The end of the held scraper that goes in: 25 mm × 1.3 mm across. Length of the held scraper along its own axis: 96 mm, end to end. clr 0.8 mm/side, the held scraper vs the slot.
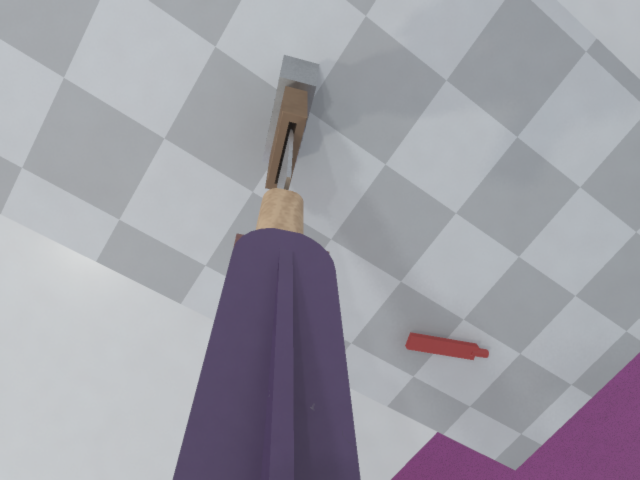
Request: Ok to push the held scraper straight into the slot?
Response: Yes. It's lined up and straight, so guide it straight in.
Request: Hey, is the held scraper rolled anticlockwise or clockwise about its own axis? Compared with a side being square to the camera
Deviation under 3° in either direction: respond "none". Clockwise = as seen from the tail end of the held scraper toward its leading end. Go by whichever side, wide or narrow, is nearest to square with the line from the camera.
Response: Clockwise
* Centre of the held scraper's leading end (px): (285, 155)
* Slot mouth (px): (285, 154)
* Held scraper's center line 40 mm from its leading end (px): (279, 215)
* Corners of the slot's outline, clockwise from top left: (289, 121), (297, 123), (281, 185), (274, 183)
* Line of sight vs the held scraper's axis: 27°
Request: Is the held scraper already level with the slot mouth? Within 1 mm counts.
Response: Yes
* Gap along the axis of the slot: 0.5 mm
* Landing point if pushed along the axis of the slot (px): (285, 154)
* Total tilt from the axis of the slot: 0°
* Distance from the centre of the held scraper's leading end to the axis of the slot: 0.0 mm
